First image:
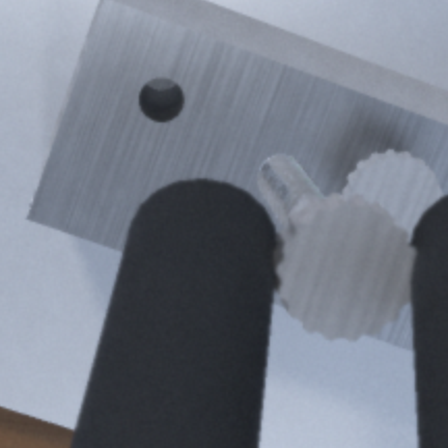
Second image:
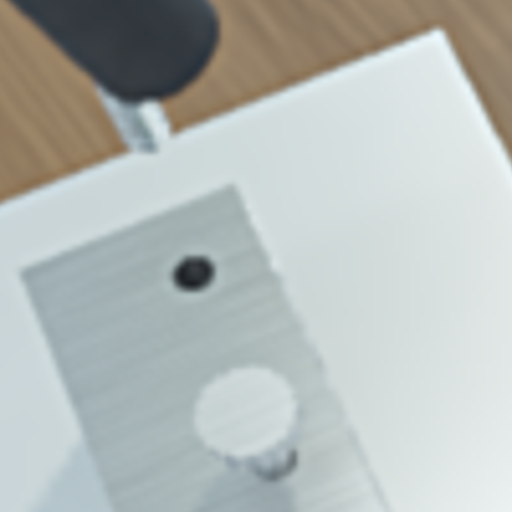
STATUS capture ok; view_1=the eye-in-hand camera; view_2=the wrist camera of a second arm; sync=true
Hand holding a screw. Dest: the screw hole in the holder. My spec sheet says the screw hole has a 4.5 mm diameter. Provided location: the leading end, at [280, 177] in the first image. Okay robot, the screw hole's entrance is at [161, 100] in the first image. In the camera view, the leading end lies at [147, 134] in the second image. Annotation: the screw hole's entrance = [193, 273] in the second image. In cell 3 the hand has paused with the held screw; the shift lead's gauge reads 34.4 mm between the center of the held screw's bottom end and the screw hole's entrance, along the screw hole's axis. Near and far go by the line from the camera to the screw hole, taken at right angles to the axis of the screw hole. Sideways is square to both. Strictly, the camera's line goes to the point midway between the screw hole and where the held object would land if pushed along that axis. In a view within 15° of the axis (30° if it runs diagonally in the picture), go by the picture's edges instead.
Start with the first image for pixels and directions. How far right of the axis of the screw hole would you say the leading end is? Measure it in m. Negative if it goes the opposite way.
0.010

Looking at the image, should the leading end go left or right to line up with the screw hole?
Left
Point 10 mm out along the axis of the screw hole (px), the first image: [161, 119]
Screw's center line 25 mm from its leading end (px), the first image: [338, 259]
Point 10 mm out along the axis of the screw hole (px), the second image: [163, 222]
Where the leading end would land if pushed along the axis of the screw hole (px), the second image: [255, 328]
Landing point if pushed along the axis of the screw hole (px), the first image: [257, 99]
